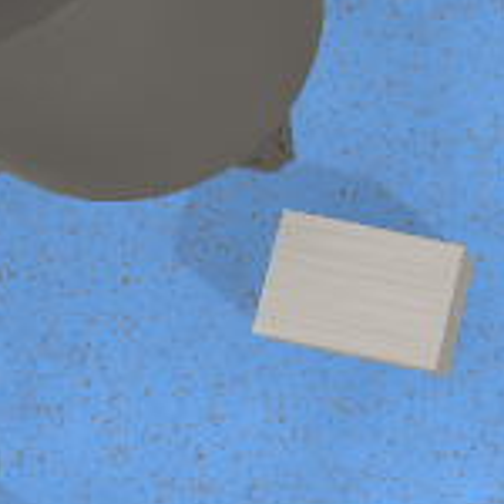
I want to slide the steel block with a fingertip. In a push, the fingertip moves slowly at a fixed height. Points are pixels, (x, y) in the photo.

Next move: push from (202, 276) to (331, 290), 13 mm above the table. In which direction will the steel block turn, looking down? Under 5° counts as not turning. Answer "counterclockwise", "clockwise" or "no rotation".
no rotation
